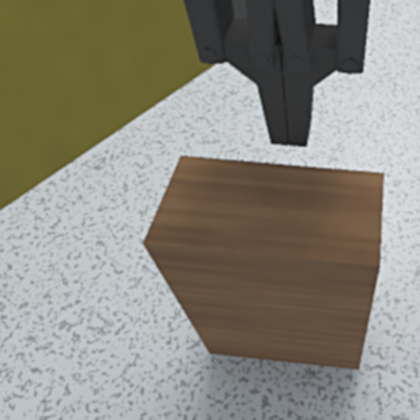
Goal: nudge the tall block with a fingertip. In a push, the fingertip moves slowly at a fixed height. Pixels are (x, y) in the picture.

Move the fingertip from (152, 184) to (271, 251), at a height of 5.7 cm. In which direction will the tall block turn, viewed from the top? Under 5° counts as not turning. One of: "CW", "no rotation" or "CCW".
no rotation
